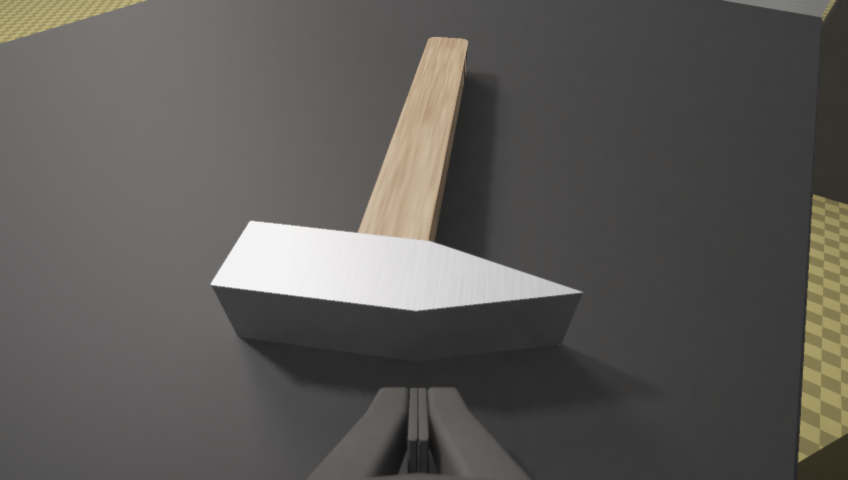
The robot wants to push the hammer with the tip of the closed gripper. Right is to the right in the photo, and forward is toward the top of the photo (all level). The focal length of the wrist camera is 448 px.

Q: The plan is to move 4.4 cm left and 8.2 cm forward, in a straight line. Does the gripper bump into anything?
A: Yes

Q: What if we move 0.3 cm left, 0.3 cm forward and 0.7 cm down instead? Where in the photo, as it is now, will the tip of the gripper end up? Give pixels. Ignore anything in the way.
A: (407, 405)

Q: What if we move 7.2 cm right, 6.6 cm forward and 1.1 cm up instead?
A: (602, 233)
